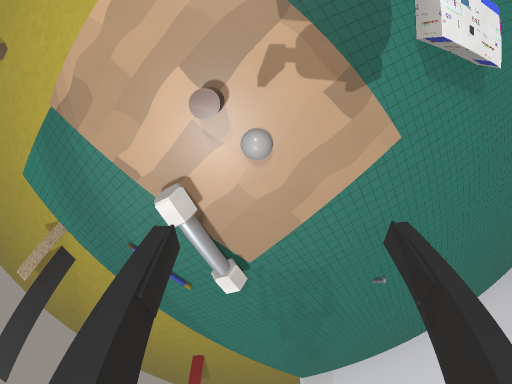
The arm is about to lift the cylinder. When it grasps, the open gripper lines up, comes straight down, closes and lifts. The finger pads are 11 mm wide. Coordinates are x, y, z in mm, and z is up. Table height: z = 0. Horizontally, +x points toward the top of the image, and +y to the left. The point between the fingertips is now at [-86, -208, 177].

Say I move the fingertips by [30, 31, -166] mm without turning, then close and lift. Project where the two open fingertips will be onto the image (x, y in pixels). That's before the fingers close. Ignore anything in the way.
[197, 100] and [276, 97]

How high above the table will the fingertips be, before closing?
12 mm

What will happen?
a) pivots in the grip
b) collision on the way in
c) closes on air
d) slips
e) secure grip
b
